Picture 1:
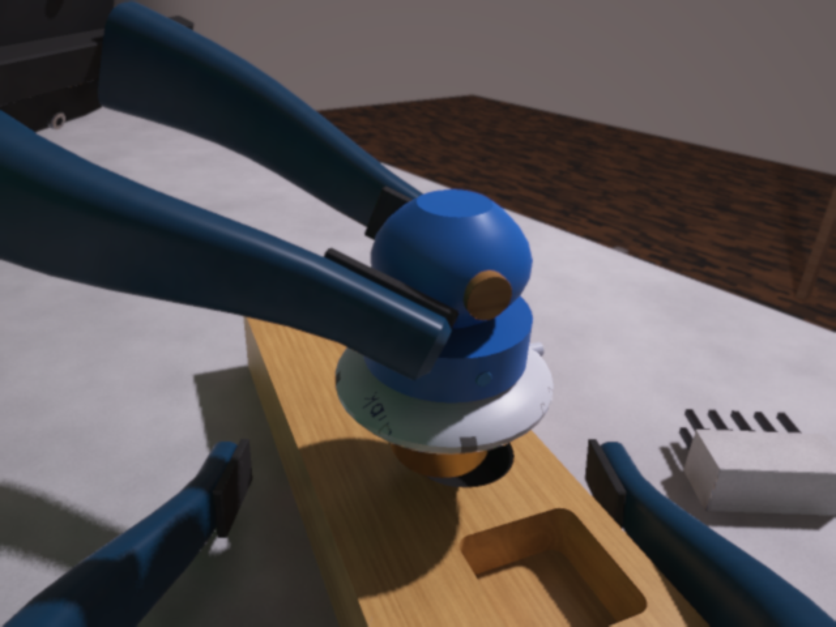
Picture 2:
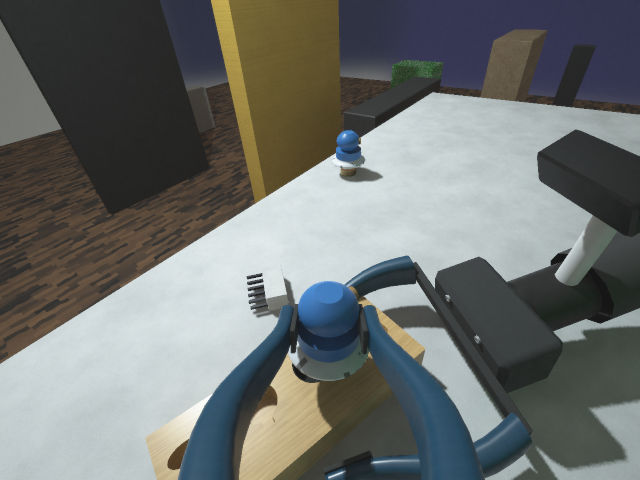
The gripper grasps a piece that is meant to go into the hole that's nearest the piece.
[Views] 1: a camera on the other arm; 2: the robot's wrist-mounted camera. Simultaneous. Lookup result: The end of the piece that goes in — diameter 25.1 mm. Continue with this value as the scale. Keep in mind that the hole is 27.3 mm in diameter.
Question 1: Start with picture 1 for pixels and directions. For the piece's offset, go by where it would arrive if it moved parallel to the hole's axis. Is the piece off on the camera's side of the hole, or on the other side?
the camera's side

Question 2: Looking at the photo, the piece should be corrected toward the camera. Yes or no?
No

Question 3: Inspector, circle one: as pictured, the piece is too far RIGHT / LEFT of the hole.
Left

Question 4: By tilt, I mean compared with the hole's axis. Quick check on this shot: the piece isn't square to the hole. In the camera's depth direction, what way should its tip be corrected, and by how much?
Toward the camera, 3°

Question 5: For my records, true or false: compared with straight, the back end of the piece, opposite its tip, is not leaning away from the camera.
True
